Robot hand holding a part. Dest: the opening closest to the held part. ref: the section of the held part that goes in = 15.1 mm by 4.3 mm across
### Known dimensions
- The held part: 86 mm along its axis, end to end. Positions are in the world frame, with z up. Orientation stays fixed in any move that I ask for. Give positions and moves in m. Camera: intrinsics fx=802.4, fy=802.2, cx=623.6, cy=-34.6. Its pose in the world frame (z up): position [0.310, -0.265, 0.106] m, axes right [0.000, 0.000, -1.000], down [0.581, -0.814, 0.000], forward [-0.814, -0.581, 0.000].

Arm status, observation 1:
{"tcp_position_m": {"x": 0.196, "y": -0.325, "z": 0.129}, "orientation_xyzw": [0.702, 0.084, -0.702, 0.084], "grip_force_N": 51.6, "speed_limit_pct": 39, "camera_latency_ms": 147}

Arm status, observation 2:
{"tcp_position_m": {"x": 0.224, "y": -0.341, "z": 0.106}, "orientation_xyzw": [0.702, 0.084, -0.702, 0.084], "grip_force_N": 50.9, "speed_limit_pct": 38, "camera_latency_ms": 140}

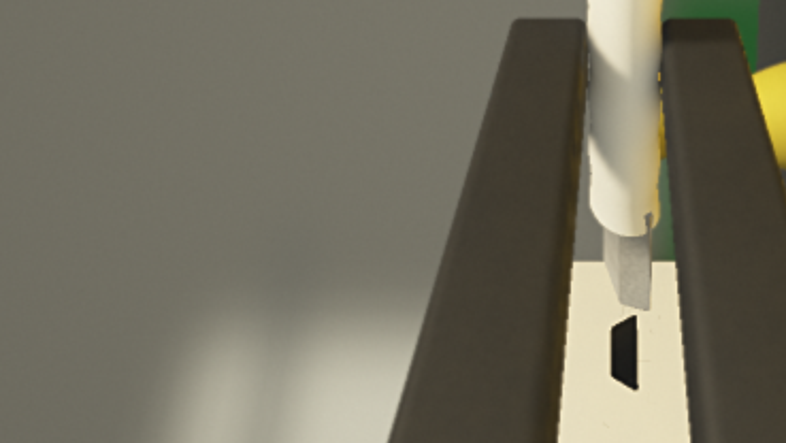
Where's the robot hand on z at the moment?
0.106

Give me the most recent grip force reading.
50.9 N

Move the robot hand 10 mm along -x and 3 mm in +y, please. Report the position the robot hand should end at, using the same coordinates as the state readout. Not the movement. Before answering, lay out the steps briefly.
Now at {"x": 0.224, "y": -0.341, "z": 0.106}
Move by {"x": -0.010, "y": 0.003, "z": 0.000}
x: 0.224 - 0.010 = 0.214
y: -0.341 + 0.003 = -0.338
z: 0.106 + 0.000 = 0.106
So: {"x": 0.214, "y": -0.338, "z": 0.106}

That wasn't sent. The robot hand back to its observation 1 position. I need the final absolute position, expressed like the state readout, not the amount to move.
{"x": 0.196, "y": -0.325, "z": 0.129}

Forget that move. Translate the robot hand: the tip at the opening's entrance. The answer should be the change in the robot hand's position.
{"x": 0.004, "y": -0.015, "z": 0.000}
